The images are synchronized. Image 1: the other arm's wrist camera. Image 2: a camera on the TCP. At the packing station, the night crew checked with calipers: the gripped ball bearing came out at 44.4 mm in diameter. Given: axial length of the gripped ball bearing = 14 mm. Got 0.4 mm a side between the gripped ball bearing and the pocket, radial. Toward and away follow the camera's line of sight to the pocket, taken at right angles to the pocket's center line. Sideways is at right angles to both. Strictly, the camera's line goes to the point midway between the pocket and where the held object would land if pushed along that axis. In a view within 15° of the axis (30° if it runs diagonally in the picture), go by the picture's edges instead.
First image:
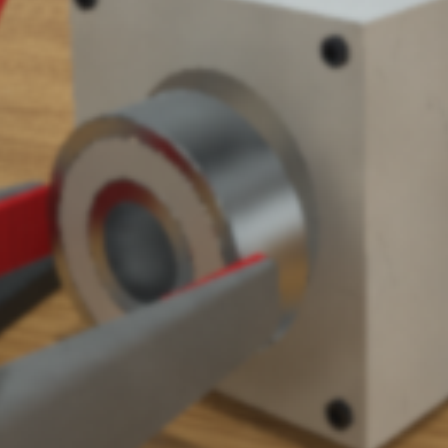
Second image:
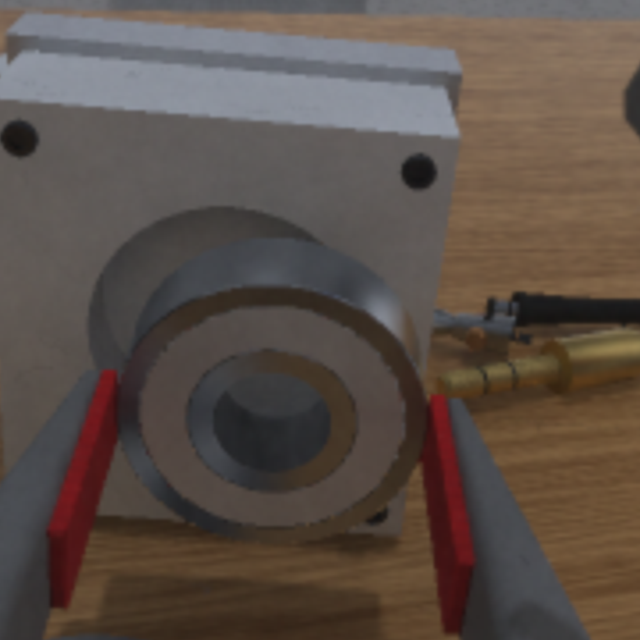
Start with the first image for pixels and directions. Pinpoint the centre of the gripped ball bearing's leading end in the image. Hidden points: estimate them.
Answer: (205, 221)
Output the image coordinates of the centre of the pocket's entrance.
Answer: (219, 195)
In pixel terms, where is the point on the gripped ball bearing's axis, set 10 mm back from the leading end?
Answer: (160, 243)
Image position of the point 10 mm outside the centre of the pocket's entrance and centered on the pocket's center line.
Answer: (177, 214)
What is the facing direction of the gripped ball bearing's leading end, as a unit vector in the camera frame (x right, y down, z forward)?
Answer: [0.60, -0.17, 0.78]
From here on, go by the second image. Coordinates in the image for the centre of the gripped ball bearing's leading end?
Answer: (276, 371)
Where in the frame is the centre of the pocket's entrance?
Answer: (228, 339)
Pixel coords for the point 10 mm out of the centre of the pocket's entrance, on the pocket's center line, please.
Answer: (223, 369)
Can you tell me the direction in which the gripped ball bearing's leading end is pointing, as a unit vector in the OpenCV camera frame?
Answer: [0.01, -0.53, 0.85]
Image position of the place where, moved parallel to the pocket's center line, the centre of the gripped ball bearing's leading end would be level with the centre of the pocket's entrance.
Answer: (278, 335)
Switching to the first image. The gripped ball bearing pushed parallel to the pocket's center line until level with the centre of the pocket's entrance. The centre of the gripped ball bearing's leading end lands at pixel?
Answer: (253, 199)
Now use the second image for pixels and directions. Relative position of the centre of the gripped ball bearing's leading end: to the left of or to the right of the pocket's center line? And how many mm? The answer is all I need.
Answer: 8 mm right
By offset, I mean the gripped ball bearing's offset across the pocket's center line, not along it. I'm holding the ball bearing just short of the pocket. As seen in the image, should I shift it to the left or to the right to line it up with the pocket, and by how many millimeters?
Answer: To the left, 8 mm
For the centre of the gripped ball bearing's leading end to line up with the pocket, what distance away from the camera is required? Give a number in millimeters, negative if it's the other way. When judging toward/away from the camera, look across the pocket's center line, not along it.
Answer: 2
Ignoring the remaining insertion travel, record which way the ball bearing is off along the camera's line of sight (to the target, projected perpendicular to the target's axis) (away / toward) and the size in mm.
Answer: Toward, 2 mm
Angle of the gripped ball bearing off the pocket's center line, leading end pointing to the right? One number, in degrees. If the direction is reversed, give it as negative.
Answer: 0.1
